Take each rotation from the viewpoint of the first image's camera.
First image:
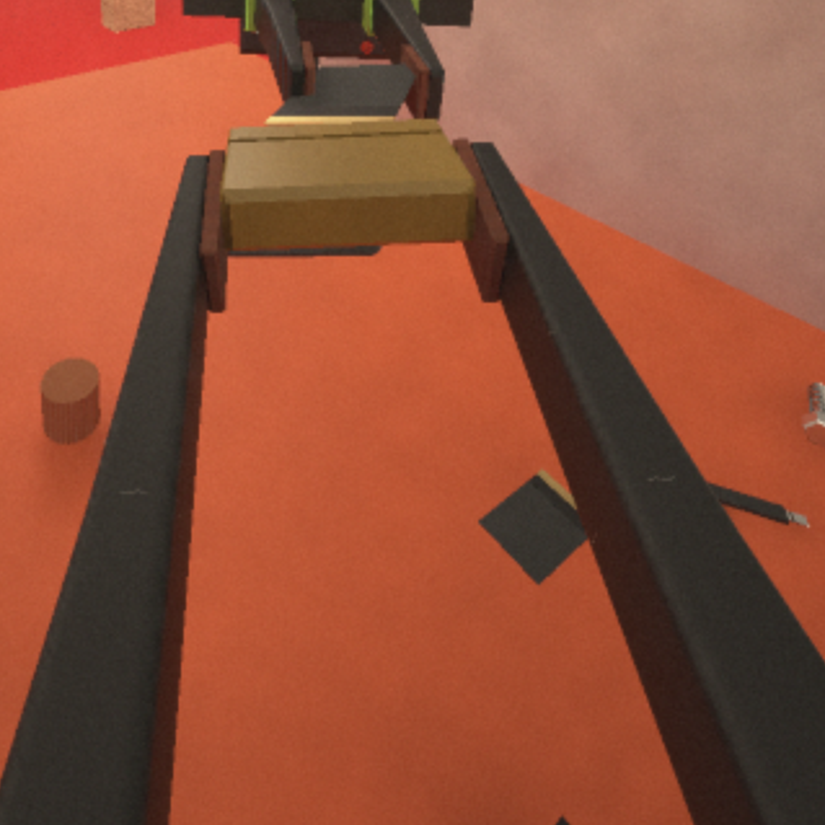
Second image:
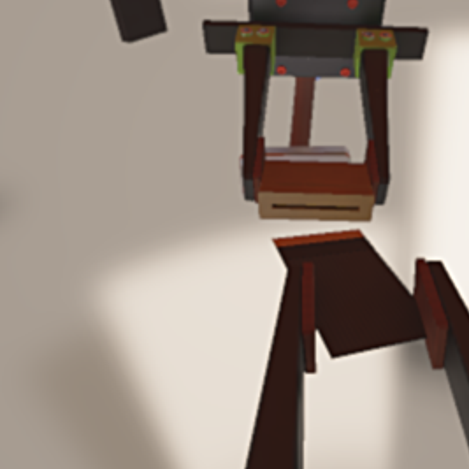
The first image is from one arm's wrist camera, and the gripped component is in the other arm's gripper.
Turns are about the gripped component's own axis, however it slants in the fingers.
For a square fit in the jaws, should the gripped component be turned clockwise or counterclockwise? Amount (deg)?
10.8° clockwise
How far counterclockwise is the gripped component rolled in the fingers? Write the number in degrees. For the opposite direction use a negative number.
10.8
